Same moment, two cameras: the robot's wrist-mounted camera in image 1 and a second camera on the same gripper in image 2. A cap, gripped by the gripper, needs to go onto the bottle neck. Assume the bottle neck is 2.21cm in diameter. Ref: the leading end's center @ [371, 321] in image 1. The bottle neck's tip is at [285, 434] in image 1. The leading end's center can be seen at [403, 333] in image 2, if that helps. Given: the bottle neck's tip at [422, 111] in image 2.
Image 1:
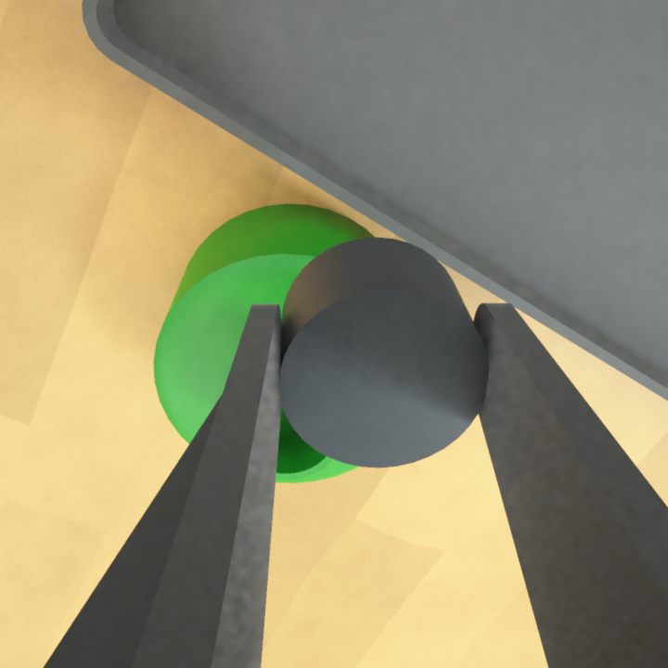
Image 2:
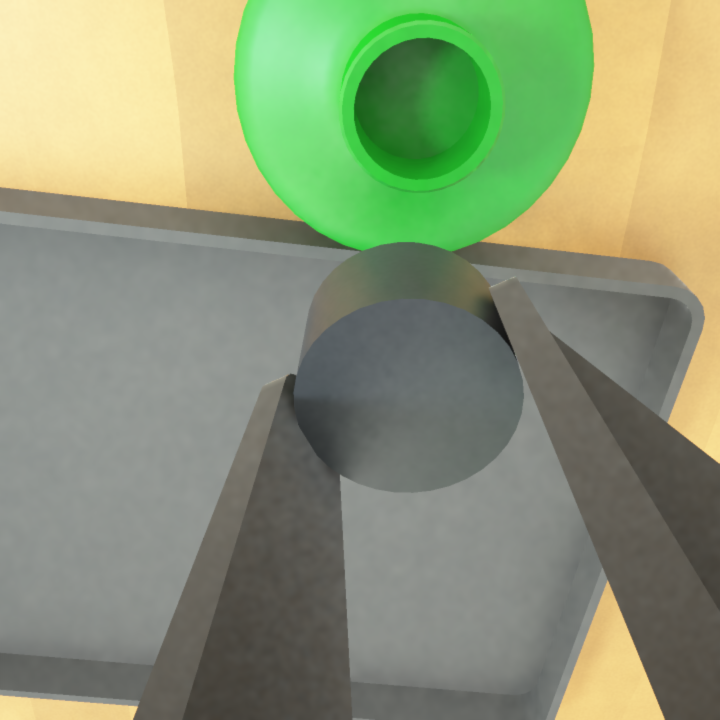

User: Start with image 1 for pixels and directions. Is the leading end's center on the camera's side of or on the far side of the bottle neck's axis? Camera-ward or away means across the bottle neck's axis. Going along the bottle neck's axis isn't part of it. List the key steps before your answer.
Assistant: Leading end at [371, 321], bottle neck at [285, 434]
Gap along the axis ≈ 5.8 mm
Pushed straight on, it lands at [368, 305]
Its miss has a component of 127.6 px towards the camera
Scale that way ≈ 4.92 px/mm
Offset = 127.6 / 4.92 = 25.9 mm
Final answer: camera's side
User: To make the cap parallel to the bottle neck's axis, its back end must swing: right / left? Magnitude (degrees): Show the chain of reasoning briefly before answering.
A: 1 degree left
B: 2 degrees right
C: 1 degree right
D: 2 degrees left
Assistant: Leading end at [371, 321]
10 mm back along its center line: [378, 353]
If it were straight, that would be at [376, 353]
The difference has a component of 1.9 px right
At about 6.91 px/mm, that's 1.9 / 6.91 = 0.3 mm
Its back end leans asin(0.3 / 10) = 2° that way, so its leading end points left
Final answer: D
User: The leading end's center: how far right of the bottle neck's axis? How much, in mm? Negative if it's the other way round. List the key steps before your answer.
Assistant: Leading end at [371, 321], bottle neck at [285, 434]
Gap along the axis ≈ 5.8 mm
Pushed straight on, it lands at [368, 305]
Its miss has a component of 86.2 px right
Scale that way ≈ 5.77 px/mm
Offset = 86.2 / 5.77 = 14.9 mm
Final answer: +14.9
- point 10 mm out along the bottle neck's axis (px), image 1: [282, 470]
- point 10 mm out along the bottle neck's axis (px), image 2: [428, 127]
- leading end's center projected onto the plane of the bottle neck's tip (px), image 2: [401, 316]
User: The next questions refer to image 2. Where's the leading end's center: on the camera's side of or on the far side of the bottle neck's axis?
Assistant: far side
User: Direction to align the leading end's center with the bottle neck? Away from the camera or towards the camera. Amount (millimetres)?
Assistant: towards, 28.8 mm
